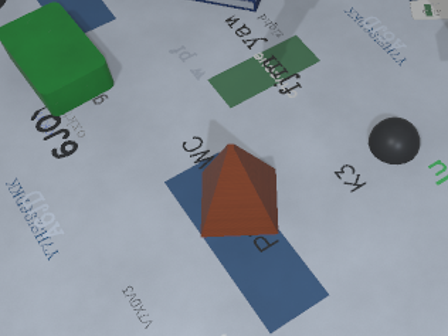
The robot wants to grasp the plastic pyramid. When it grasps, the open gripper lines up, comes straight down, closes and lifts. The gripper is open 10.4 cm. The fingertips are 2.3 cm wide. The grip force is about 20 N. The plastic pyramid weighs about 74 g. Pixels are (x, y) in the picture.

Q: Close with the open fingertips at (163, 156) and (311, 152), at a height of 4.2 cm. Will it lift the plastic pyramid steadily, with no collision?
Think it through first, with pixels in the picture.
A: Way in: clear.
The fingers overlap it by 2.7 cm from their tips.
Width at the pads: 2.4 cm
Once gripped, the pads press on it about 20° from head-on.
Weight: about 74 g
Center of mass: (237, 188), 0.7 cm horizontally from the middle of where it's gripped
The pads can hold that.
Answer: Yes
